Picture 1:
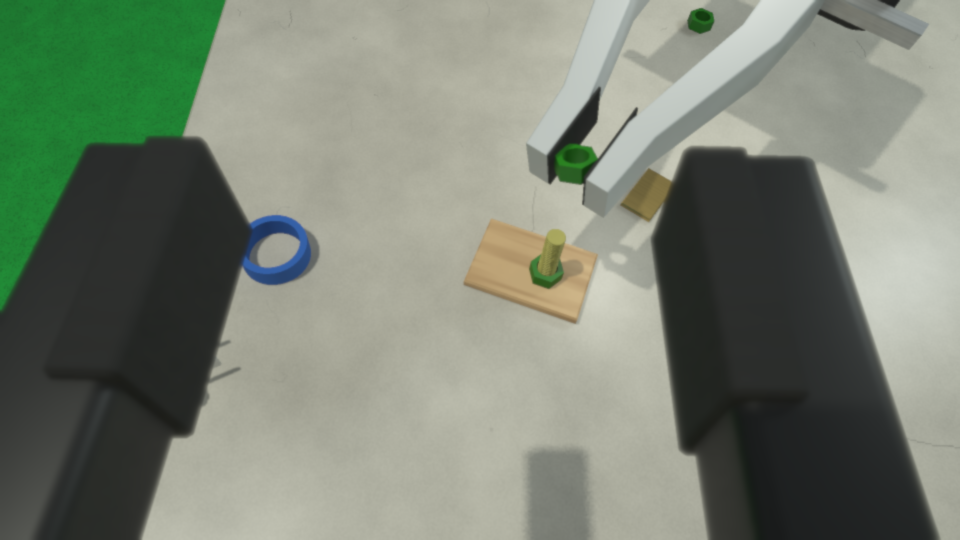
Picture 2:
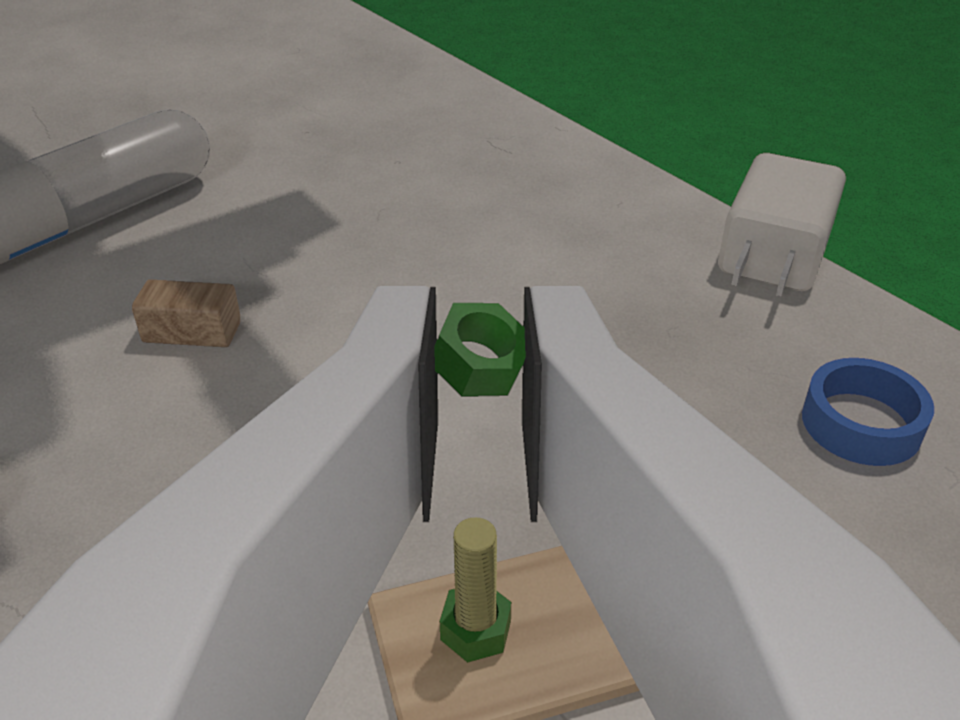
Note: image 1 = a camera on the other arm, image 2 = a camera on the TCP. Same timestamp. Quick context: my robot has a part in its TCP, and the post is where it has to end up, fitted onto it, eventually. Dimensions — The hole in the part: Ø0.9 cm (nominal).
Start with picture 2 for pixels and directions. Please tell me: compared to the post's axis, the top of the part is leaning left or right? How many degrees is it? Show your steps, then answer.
Lower end at [473, 364]
10 mm back along its center line: [493, 319]
If it were straight, that would be at [473, 311]
The difference has a component of 19.5 px right
At about 6.94 px/mm, that's 19.5 / 6.94 = 2.8 mm
Its top leans asin(2.8 / 10) = 16° that way, so its lower end points left
Answer: 16° right

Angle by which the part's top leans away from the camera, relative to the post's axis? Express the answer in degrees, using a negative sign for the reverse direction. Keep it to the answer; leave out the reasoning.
-8
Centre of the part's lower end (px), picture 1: [575, 172]
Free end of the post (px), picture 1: [556, 236]
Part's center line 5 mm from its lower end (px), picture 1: [575, 160]
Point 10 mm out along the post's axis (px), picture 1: [560, 222]
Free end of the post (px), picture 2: [475, 533]
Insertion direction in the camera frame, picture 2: [0.00, 0.76, 0.64]
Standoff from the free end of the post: 39.6 mm
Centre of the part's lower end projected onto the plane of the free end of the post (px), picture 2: [475, 533]
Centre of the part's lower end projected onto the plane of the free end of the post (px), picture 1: [556, 236]

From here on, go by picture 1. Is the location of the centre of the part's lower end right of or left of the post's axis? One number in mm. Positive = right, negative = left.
0.0
